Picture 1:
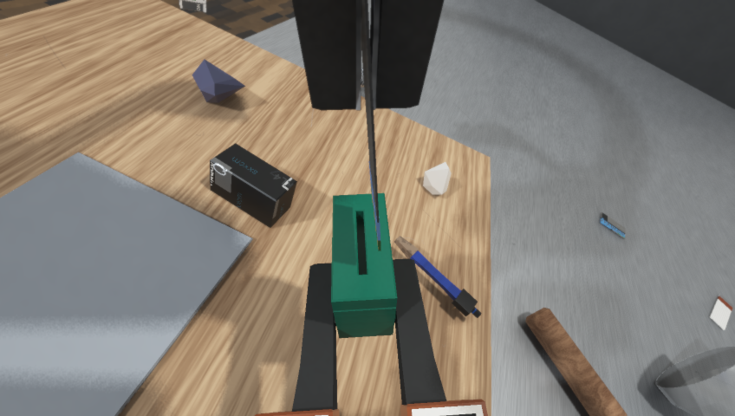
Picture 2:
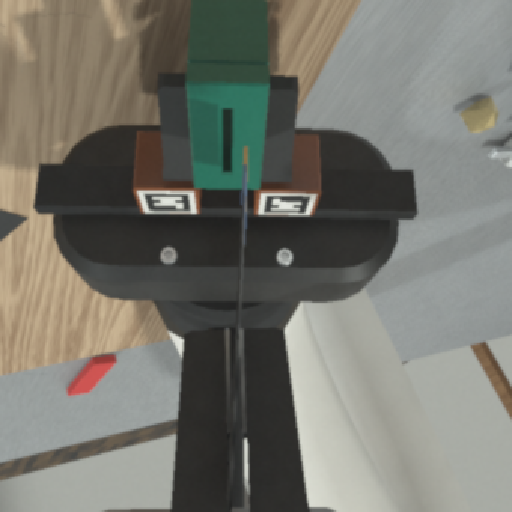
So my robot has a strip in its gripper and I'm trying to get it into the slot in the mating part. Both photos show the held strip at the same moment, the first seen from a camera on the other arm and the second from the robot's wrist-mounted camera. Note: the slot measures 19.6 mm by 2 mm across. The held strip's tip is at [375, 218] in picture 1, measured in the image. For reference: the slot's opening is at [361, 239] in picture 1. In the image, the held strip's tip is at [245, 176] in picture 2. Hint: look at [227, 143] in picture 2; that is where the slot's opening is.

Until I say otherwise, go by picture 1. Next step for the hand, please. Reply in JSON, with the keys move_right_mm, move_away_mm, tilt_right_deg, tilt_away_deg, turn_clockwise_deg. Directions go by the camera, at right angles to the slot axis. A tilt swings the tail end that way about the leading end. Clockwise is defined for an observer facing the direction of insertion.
{"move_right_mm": -3.7, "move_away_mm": -0.2, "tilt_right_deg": 2, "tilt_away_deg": 0, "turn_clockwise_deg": 1}

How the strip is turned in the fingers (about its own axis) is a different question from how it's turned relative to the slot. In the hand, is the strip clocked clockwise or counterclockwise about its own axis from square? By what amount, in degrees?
0 degrees
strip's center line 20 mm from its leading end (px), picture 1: [371, 152]
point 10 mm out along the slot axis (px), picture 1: [359, 214]
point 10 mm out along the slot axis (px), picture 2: [226, 184]
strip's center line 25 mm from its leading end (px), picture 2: [240, 294]
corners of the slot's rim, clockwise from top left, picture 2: [222, 109], [232, 109], [231, 172], [222, 172]
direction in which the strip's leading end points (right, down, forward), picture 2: [0.04, -0.86, 0.50]
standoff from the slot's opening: 0.0081 m
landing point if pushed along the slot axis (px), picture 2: [245, 143]
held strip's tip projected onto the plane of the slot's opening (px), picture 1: [375, 238]
